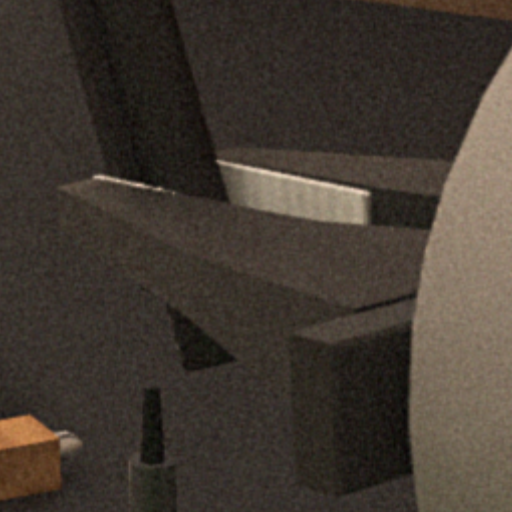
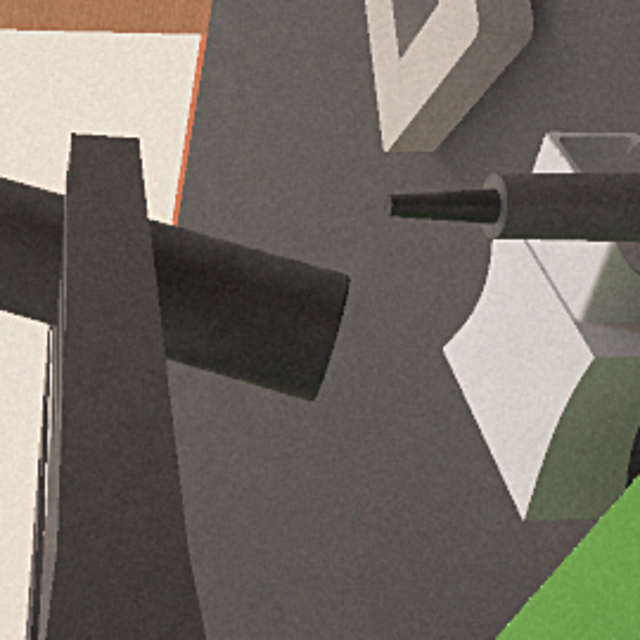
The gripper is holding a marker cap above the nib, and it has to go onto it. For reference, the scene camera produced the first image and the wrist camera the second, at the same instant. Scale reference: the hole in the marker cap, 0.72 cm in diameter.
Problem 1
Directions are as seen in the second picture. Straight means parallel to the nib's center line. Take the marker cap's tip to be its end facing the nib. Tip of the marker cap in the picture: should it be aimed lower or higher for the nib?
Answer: higher
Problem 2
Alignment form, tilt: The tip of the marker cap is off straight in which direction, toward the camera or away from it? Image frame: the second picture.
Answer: The tip is off straight by 15° toward the camera.
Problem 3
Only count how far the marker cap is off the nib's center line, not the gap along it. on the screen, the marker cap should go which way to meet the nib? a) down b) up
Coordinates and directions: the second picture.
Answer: b
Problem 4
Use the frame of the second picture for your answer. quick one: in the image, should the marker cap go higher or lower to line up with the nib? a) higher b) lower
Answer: a
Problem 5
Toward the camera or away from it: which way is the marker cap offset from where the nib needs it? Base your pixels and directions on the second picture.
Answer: Toward
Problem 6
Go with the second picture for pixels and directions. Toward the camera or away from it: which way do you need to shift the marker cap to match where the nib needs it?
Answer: Away
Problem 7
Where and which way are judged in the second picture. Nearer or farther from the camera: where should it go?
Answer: farther
